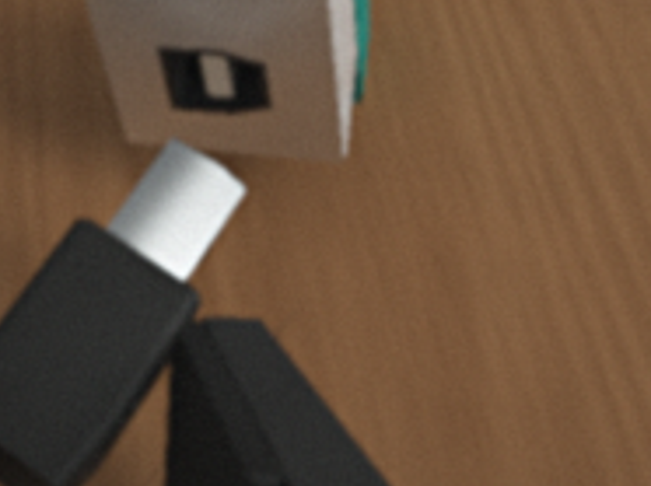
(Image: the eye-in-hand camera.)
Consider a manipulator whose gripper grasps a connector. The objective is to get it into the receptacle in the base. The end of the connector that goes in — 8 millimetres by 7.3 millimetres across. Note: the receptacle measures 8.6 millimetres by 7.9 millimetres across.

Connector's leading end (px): (202, 178)
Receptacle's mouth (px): (215, 82)
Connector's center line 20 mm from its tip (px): (82, 349)
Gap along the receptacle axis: 0.88 cm
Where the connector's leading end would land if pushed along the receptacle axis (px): (217, 99)
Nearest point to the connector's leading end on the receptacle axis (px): (201, 162)

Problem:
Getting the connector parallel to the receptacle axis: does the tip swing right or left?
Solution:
Left

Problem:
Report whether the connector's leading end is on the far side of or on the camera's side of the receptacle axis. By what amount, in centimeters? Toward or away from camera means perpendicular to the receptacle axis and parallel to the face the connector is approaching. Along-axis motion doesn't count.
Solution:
0.26 cm to the far side

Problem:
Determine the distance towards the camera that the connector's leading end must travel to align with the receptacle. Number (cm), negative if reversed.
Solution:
+0.26

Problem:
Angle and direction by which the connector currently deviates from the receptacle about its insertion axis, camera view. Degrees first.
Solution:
18° clockwise
